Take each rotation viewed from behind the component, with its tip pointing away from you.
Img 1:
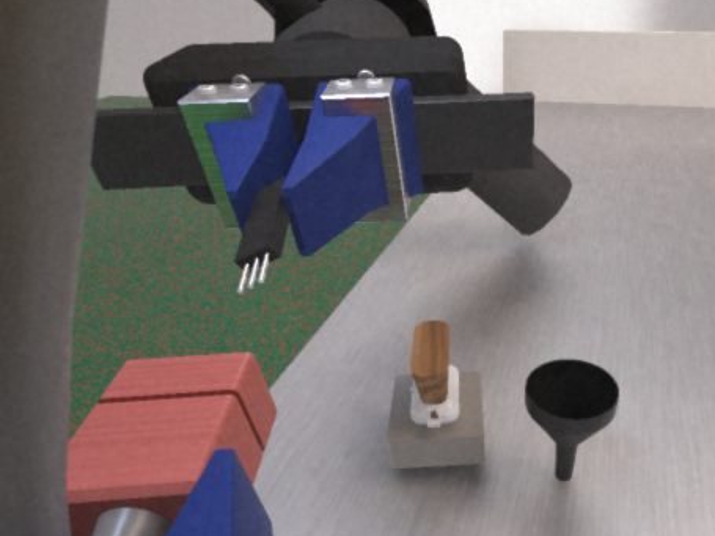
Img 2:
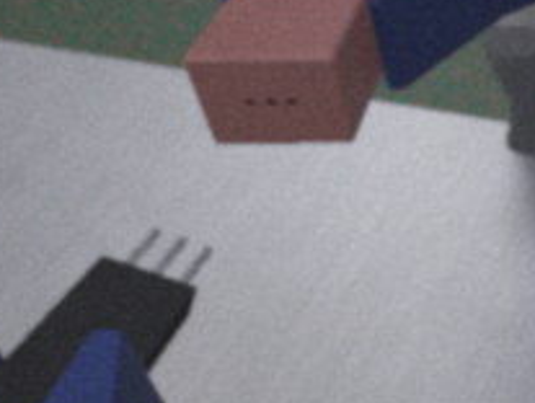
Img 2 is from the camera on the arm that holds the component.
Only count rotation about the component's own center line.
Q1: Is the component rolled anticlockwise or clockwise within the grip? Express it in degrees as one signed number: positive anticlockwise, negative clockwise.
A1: -25
